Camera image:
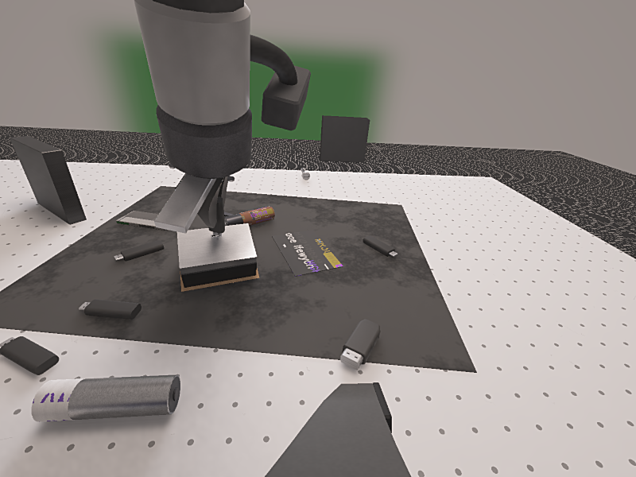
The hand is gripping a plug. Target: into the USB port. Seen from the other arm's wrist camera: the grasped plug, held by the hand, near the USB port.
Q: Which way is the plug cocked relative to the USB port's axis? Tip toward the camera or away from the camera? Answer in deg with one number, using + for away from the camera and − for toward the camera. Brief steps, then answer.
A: If it were straight, the plug would be seen about 41° from end-on
It's seen about 41° from end-on
Its tail end leans 41 - 41 = 0°
So: 0

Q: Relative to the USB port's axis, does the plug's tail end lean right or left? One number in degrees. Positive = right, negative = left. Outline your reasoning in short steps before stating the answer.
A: Tip at [217, 234]
10 mm back along its center line: [216, 227]
If it were straight, that would be at [216, 227]
The difference has a component of 0.1 px right
At about 1.16 px/mm, that's 0.1 / 1.16 = 0.1 mm
Its tail end leans asin(0.1 / 10) = 1° that way, so its tip points left
So: 1

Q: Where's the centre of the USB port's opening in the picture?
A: [216, 235]

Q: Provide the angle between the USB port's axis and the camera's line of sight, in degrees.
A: 41°

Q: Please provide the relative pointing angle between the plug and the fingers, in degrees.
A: 1°

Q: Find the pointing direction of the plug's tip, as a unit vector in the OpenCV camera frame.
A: [-0.19, 0.65, 0.74]

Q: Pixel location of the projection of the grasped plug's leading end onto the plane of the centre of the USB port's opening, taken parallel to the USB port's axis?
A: [217, 235]

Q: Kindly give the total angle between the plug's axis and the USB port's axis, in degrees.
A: 1°

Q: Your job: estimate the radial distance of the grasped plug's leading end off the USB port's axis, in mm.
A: 0.8 mm
